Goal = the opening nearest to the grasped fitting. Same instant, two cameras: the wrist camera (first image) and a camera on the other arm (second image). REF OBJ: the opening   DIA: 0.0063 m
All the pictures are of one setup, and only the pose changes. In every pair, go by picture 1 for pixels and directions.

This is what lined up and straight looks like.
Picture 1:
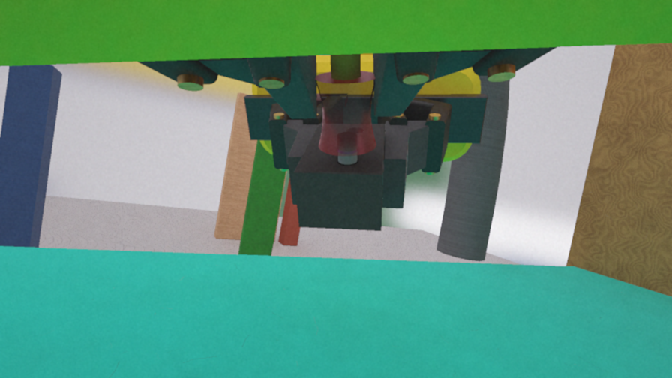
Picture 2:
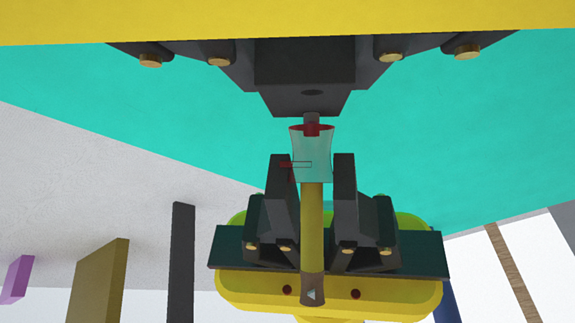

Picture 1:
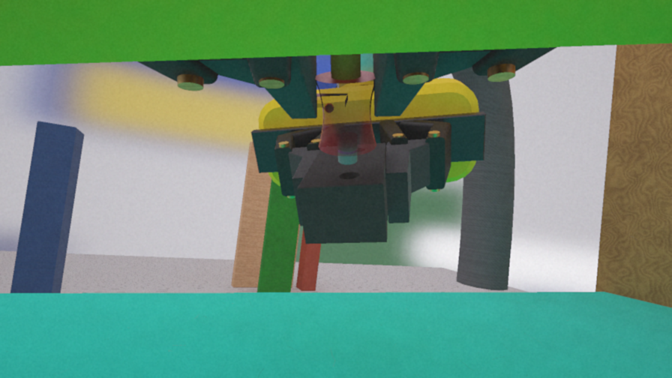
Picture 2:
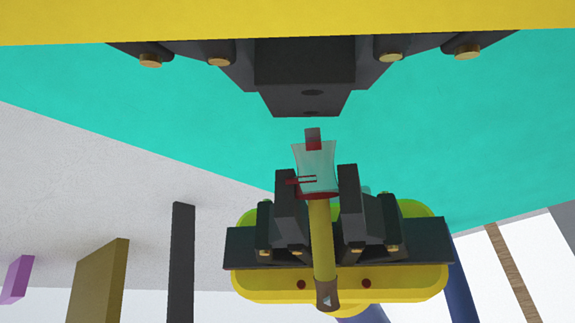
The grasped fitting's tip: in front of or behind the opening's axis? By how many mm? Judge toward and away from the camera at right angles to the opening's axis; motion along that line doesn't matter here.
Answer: In front, 1.4 mm
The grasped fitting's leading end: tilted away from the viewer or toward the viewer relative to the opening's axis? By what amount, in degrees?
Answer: Away, 7°
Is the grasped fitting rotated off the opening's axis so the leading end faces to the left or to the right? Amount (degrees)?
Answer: Left, 4°
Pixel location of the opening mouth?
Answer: (349, 175)
